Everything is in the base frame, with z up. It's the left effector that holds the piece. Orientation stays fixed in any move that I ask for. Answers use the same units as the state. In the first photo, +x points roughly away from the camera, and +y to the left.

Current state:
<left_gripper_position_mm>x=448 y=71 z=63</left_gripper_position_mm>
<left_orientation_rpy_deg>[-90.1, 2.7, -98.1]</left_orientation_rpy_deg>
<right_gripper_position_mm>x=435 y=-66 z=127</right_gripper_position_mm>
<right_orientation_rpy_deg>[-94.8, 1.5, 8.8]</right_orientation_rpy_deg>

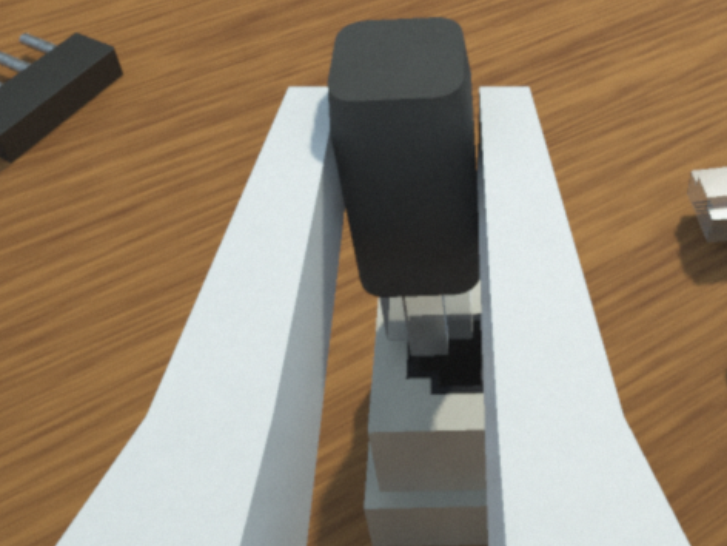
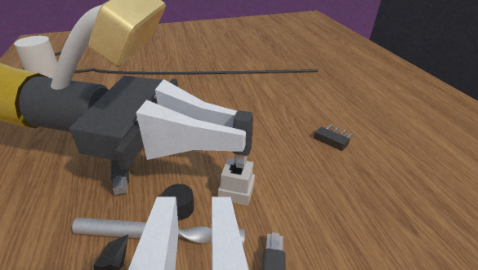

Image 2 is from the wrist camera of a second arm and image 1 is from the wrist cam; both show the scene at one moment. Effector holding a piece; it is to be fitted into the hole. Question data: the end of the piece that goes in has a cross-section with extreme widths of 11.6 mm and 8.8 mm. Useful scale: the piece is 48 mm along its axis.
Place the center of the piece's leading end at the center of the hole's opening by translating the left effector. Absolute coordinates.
x=445 y=68 z=60
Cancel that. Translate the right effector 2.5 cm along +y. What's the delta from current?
x=0 y=25 z=0
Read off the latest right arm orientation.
[-94.8, 1.5, 8.8]
